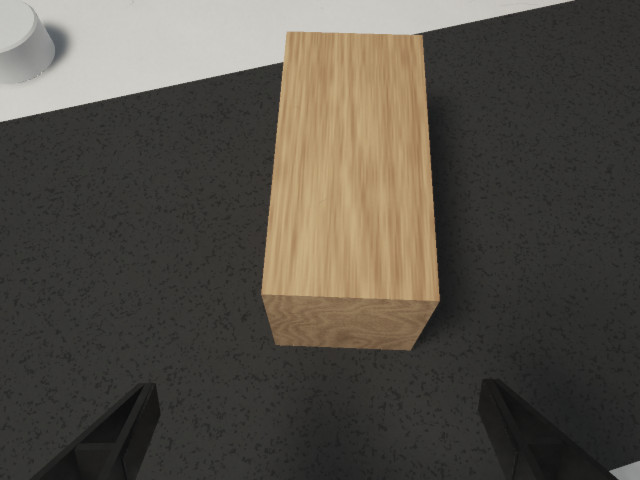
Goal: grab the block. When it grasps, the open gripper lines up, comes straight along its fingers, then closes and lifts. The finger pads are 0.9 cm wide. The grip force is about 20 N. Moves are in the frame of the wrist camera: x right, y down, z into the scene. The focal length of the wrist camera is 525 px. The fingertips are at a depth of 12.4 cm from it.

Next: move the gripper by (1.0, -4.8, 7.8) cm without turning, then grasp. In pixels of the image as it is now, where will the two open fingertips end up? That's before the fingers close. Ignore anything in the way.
(247, 213) and (445, 211)

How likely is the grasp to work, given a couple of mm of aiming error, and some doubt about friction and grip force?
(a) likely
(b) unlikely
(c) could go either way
a

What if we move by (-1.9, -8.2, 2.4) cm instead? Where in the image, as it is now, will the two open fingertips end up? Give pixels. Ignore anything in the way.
(115, 81) and (385, 79)
